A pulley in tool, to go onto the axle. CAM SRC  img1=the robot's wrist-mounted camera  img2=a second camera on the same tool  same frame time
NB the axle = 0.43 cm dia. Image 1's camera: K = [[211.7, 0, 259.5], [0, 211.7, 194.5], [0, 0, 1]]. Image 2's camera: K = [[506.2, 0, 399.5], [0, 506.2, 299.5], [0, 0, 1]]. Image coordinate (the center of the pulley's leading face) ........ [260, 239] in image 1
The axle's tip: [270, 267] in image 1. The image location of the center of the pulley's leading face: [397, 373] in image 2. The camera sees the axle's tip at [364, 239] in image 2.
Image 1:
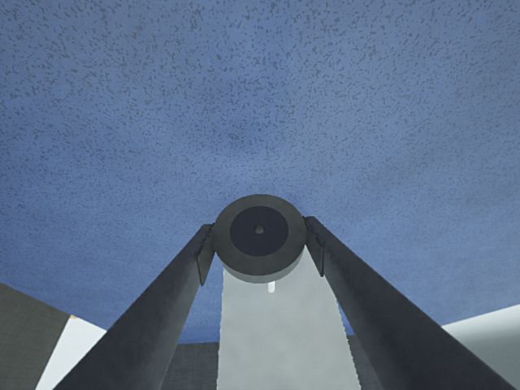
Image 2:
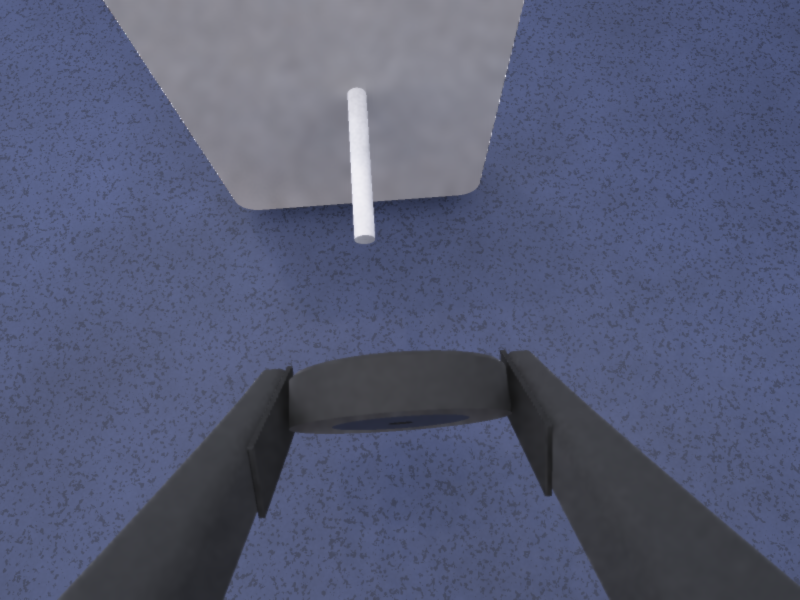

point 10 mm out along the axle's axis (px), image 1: [270, 260]
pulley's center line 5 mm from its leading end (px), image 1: [259, 234]
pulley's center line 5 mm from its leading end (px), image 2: [399, 400]
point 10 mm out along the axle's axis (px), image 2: [367, 285]
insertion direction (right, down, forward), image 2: [-0.07, -0.95, 0.32]
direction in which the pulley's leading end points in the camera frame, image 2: [-0.07, -0.95, 0.32]
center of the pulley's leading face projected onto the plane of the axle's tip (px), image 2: [388, 242]
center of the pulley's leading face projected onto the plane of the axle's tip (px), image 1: [262, 264]
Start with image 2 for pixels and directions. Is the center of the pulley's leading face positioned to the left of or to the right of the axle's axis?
right
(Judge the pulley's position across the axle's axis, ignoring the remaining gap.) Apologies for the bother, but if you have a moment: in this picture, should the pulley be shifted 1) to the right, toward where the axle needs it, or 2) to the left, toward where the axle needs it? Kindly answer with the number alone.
2
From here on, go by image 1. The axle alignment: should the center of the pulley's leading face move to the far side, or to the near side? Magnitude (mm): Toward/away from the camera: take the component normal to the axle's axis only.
near side, 2.3 mm
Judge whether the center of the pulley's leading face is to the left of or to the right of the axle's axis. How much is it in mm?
left, 4.8 mm
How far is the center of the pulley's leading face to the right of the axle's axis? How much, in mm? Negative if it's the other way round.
-4.8
